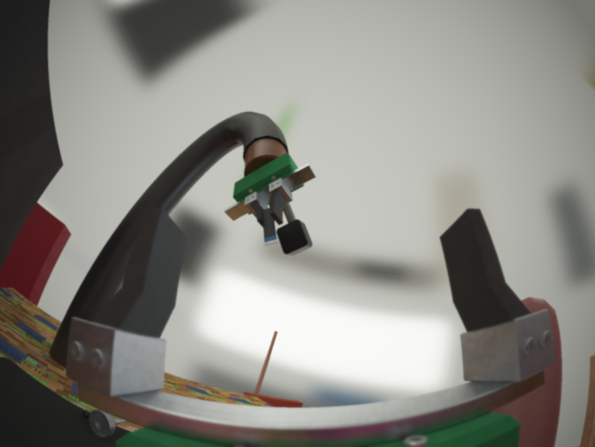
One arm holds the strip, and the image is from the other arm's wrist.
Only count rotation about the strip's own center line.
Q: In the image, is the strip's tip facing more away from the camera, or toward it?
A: toward

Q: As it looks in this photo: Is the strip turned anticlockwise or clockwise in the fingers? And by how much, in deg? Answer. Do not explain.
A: 16 degrees clockwise
